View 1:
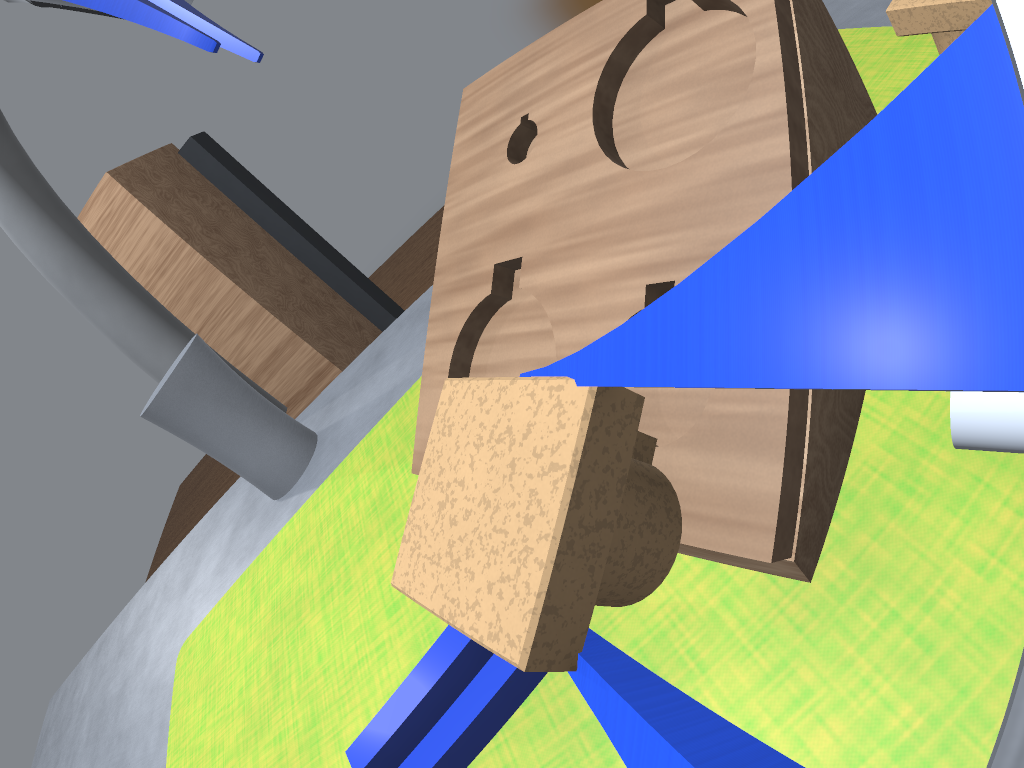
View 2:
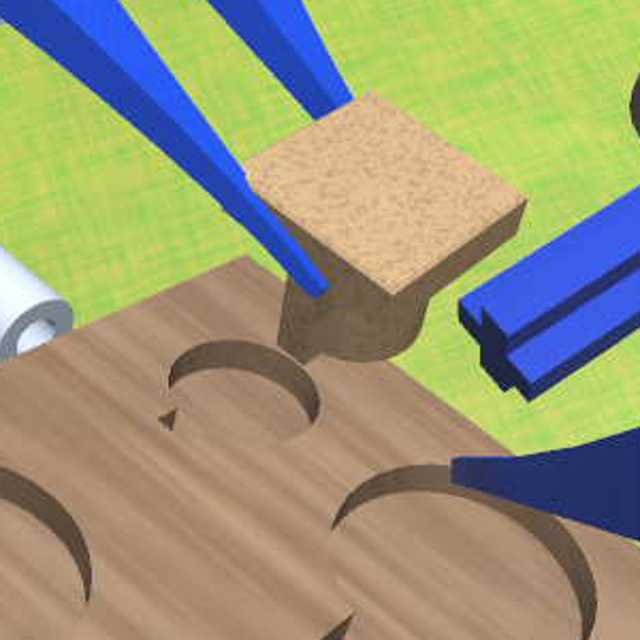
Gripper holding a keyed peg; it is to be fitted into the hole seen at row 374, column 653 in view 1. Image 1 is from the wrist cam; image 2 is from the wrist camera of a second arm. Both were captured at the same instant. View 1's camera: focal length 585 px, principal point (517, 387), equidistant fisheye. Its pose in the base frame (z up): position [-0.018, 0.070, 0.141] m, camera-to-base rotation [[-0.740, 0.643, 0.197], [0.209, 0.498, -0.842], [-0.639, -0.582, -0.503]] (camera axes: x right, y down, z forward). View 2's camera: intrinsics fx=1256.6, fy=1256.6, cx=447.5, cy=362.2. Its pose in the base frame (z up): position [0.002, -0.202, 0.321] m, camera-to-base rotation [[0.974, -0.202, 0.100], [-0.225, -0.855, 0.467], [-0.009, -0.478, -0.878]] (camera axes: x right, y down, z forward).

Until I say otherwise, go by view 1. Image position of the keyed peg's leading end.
(622, 533)
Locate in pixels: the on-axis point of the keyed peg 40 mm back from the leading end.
(498, 505)
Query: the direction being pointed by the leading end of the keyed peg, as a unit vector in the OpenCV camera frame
[0.76, 0.30, 0.57]
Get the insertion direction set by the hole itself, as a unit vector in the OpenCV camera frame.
[0.78, 0.12, 0.61]
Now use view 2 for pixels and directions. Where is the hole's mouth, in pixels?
(245, 390)
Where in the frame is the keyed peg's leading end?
(353, 311)
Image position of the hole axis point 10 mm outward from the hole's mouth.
(253, 360)
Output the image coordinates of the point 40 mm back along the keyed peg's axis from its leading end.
(377, 201)
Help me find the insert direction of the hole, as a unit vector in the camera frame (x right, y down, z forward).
[-0.30, 0.74, 0.60]
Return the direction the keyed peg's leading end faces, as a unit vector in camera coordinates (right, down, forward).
[-0.20, 0.65, 0.73]
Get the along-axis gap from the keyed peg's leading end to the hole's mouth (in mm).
7 mm
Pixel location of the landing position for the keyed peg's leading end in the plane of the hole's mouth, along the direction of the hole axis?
(347, 330)
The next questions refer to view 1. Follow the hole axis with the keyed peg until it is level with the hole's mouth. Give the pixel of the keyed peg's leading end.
(639, 531)
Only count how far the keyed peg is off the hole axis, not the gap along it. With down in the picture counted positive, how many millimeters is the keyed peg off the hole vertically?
41 mm
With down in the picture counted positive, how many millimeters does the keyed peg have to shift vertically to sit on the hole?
-41 mm
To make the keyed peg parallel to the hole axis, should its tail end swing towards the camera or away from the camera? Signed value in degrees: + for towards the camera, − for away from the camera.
1
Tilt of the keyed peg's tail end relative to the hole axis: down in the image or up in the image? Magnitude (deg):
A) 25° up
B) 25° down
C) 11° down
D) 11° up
D
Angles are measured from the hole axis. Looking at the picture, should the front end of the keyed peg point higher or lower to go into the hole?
higher
